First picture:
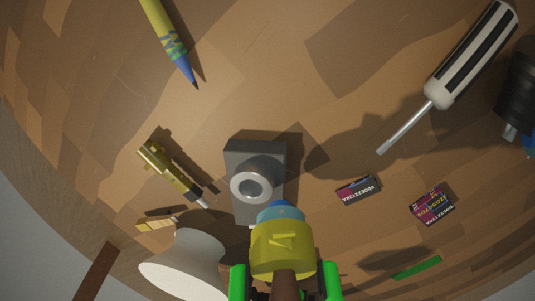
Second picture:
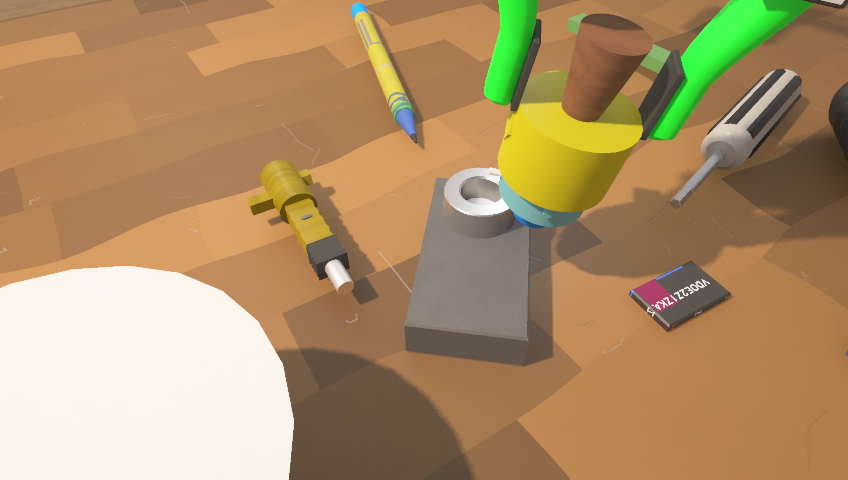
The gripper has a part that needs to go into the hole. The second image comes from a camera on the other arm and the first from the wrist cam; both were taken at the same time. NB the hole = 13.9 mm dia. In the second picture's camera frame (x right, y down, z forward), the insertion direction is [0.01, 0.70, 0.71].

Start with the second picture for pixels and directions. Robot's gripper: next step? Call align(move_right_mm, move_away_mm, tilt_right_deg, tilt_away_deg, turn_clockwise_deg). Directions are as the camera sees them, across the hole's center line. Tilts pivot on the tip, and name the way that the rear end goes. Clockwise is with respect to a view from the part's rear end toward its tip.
align(-17.3, 9.5, -10, 5, 0)
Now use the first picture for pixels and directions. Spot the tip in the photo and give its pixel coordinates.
[279, 206]
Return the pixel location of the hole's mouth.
[250, 189]
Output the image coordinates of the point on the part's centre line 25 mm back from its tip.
[282, 244]
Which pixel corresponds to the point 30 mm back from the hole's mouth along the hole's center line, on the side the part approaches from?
[238, 232]
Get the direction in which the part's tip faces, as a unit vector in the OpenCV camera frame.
[-0.02, -0.64, 0.77]
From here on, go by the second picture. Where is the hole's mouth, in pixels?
[481, 190]
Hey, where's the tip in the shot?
[532, 212]
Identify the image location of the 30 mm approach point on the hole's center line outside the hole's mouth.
[488, 112]
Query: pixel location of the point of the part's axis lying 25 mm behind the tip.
[559, 154]
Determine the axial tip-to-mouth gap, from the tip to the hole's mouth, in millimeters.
1.4
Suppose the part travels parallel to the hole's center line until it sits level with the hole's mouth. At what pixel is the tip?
[531, 215]
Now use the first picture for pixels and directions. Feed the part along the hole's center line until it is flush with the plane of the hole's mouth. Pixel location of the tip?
[280, 204]
